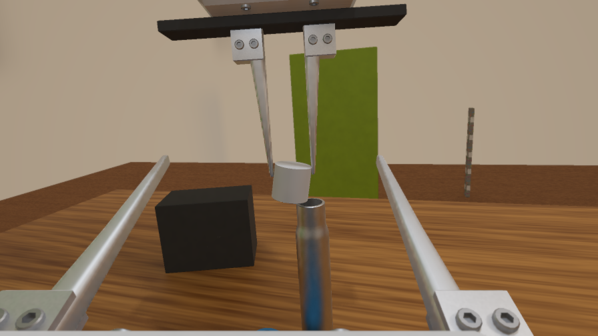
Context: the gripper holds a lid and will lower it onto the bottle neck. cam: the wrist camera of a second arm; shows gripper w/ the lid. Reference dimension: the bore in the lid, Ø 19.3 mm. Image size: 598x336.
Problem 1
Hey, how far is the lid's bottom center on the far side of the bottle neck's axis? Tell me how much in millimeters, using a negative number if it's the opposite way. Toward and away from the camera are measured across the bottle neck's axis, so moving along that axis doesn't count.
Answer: -3
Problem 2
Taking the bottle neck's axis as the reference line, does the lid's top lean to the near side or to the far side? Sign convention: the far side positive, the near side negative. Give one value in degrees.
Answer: 1
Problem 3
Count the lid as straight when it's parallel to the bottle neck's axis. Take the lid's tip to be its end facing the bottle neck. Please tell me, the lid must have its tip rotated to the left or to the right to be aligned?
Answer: To the right.
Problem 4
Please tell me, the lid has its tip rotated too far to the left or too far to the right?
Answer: Too far to the left.
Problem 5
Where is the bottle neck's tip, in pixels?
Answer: x=310, y=202
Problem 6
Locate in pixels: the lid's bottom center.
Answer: x=289, y=198
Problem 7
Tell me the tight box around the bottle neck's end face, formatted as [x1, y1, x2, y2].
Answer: [296, 197, 324, 207]
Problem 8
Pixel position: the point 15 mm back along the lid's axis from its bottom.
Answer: x=292, y=173
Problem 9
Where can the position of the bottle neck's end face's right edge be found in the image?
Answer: x=324, y=201
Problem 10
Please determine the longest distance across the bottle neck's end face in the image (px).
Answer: 29
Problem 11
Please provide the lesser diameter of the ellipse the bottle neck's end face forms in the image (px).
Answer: 9
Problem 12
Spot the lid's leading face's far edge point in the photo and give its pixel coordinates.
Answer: x=289, y=192
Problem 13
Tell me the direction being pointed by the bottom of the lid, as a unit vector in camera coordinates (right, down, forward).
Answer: [-0.11, 0.97, 0.21]
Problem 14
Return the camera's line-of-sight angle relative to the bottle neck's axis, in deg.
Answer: 71
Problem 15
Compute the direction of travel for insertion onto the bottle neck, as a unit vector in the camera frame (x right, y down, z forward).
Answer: [0.06, 0.97, 0.23]
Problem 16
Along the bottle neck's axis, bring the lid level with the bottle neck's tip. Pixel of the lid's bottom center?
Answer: x=290, y=204
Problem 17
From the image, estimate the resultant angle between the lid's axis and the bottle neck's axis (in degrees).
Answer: 10
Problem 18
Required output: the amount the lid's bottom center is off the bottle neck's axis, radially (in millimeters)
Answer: 13
